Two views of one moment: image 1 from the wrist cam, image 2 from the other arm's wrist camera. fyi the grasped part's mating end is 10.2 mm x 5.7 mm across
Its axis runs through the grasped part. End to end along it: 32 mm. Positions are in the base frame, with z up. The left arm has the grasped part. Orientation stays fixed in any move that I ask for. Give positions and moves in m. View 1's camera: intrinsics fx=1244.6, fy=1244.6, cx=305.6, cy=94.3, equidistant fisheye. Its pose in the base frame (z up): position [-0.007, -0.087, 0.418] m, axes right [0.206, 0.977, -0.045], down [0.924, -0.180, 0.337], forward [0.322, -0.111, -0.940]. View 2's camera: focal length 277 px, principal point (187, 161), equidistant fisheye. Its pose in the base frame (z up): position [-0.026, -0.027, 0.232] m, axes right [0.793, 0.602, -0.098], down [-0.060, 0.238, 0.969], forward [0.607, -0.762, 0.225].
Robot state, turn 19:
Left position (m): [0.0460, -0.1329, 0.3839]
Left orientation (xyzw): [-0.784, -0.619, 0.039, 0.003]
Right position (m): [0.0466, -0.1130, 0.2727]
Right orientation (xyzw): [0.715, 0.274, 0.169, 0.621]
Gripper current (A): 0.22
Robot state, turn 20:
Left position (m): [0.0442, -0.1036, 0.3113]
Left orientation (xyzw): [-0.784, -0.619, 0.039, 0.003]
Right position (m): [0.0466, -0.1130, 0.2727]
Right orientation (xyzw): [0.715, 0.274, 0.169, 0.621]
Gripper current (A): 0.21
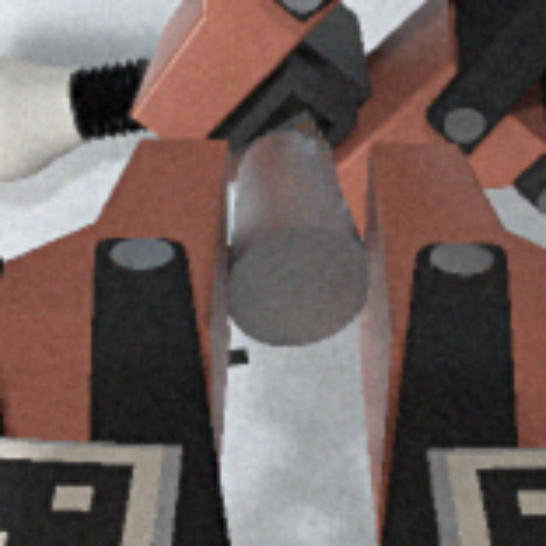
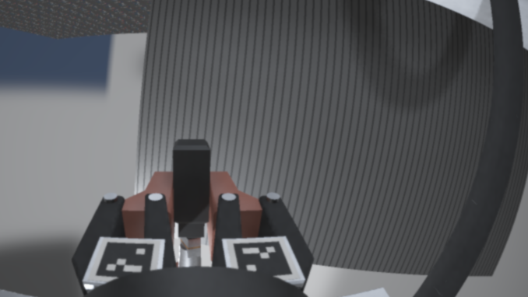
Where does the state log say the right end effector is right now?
[0.0466, -0.1130, 0.2727]

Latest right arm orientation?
[0.715, 0.274, 0.169, 0.621]

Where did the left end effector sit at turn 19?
[0.0460, -0.1329, 0.3839]
